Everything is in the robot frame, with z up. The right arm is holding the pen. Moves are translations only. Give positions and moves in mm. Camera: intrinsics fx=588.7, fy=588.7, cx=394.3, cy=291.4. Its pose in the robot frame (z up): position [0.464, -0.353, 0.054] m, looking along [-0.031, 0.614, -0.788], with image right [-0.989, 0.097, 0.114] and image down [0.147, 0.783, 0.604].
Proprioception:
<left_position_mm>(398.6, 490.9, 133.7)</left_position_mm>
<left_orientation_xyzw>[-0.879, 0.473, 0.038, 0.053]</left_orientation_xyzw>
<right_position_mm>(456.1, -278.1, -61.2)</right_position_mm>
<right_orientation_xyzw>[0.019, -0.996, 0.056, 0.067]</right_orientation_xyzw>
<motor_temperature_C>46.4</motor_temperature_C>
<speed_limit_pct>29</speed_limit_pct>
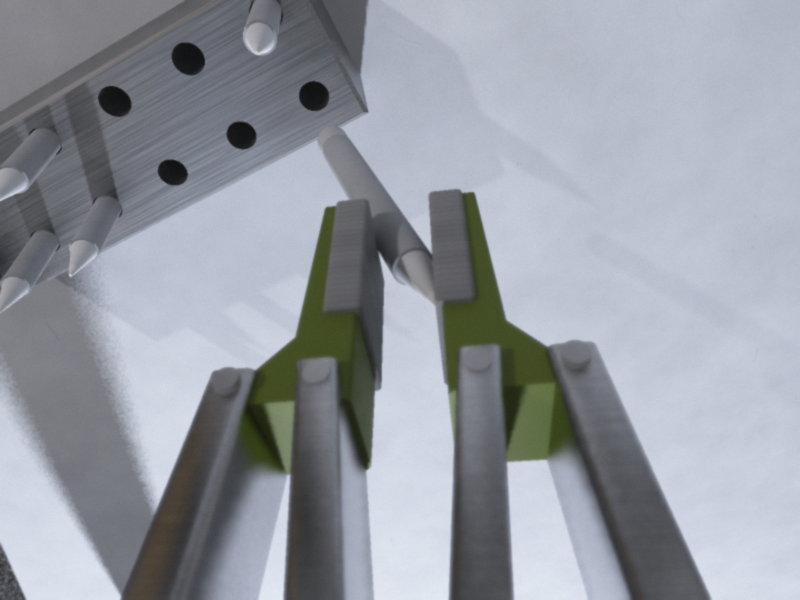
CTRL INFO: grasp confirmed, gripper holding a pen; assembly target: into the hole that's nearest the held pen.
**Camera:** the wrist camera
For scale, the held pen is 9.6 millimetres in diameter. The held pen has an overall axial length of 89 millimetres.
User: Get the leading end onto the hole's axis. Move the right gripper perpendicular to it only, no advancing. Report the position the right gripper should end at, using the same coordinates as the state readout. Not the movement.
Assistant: (461.0, -280.2, -61.2)

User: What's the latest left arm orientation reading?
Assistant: [-0.879, 0.473, 0.038, 0.053]

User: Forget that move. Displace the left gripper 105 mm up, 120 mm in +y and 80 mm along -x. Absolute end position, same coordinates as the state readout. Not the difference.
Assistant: (318.6, 610.9, 238.7)
